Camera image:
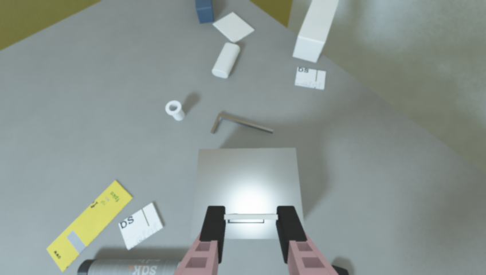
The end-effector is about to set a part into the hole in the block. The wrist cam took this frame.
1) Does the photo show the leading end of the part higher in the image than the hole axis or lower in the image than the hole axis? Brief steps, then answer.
Leading end at (253, 215), hole at (245, 220)
Gap along the axis ≈ 17.2 mm
Pushed straight in, it lands at (252, 214)
Its miss has a component of 6.2 px toward the top of the picture
Scale that way ≈ 1.58 px/mm
Offset = 6.2 / 1.58 = 3.9 mm
=> Higher
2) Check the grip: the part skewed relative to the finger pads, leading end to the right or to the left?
Right
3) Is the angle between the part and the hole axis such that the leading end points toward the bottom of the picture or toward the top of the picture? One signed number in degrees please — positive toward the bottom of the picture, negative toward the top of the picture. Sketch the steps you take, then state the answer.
Leading end at (253, 215)
30 mm back along its center line: (250, 217)
If it were straight, that would be at (253, 217)
The difference has a component of 0.0 px toward the top of the picture
At about 2.39 px/mm, that's 0.0 / 2.39 = 0.0 mm
Its tail end leans asin(0.0 / 30) = 0° that way
=> 0
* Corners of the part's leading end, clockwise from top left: (233, 213), (273, 213), (273, 217), (233, 216)
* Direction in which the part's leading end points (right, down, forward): [0.09, 0.36, 0.93]
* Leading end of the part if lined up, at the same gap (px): (245, 222)
